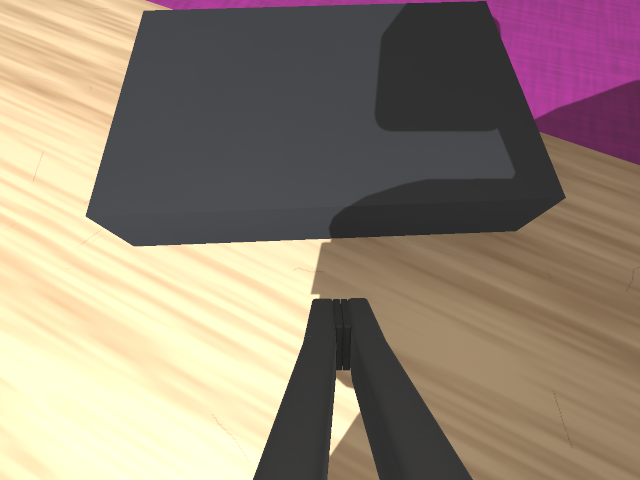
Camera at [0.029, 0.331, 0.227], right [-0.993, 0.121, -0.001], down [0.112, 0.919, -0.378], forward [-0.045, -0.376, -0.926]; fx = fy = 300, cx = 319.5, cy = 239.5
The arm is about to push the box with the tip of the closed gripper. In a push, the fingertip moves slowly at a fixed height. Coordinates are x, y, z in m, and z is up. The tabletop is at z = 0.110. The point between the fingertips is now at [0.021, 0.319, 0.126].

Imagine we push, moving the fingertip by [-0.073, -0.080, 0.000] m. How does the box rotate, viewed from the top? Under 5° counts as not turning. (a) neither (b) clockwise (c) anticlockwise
c

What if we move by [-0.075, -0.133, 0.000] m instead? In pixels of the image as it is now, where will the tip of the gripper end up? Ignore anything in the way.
[446, 34]
